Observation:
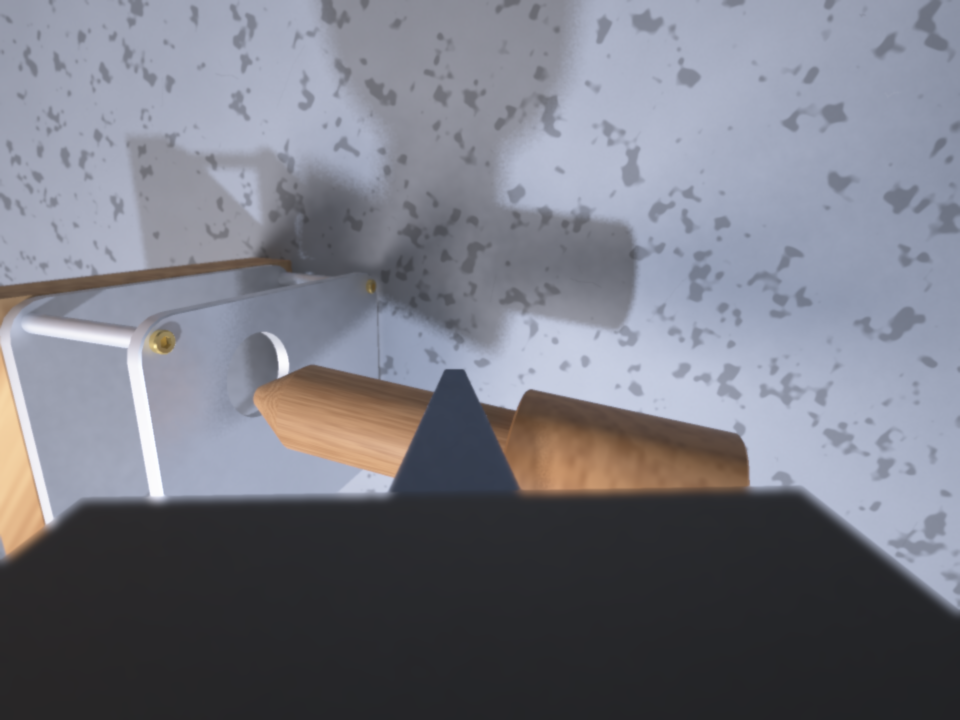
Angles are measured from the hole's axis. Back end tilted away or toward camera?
away

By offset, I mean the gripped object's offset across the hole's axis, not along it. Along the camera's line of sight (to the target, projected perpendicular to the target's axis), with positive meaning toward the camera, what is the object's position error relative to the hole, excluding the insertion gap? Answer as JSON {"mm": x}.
{"mm": 12.4}

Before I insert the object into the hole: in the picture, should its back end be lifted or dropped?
Lifted

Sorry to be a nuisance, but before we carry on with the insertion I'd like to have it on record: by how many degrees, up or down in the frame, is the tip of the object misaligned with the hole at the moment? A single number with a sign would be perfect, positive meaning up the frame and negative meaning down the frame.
+4°

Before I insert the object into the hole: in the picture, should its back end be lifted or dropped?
Lifted

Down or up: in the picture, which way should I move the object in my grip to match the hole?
up
